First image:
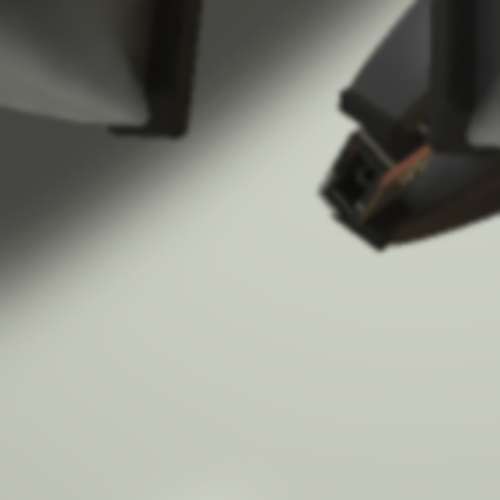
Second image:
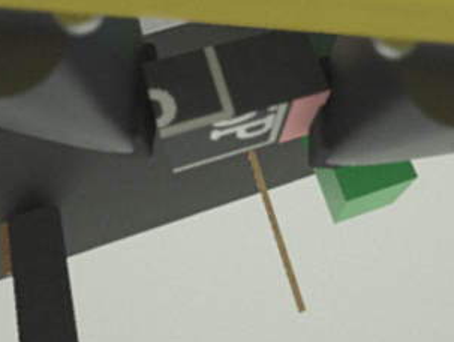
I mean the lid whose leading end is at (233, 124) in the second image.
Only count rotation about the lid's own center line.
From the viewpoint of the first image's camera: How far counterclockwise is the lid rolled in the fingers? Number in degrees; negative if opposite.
-21
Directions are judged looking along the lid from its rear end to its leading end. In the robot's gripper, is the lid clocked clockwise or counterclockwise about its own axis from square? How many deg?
Counterclockwise, 21 degrees
